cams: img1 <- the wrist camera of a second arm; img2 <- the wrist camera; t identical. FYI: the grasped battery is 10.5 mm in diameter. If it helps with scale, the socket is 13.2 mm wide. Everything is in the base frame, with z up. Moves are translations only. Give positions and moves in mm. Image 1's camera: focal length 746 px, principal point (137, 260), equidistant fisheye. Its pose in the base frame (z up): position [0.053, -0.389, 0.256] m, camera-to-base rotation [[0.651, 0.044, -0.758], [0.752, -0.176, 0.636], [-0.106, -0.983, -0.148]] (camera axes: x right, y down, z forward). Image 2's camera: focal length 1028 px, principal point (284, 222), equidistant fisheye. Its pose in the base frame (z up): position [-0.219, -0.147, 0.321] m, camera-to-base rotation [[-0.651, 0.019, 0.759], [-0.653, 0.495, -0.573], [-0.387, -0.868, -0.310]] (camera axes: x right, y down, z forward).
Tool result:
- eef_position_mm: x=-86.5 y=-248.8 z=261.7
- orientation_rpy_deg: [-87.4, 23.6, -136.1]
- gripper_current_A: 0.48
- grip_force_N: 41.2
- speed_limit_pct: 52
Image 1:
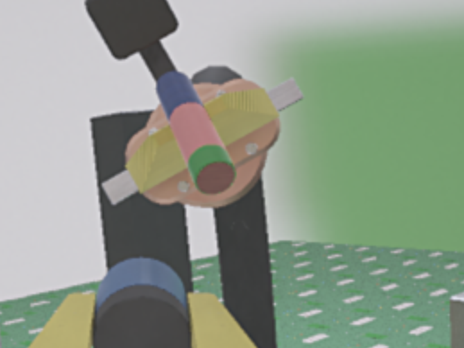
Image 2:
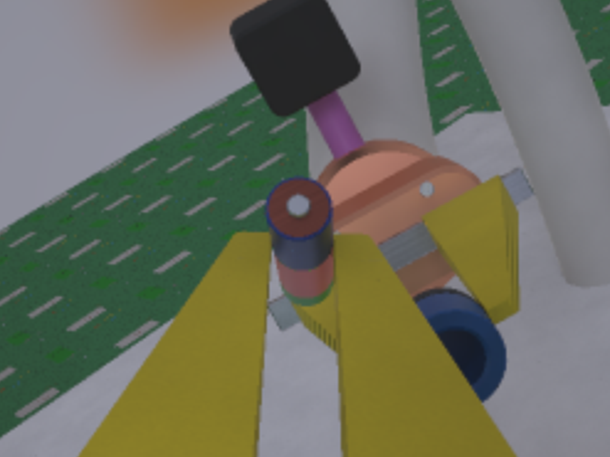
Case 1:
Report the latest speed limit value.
52%
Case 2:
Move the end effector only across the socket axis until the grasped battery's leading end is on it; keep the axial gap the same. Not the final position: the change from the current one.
x=-18.3 y=-11.7 z=-26.9
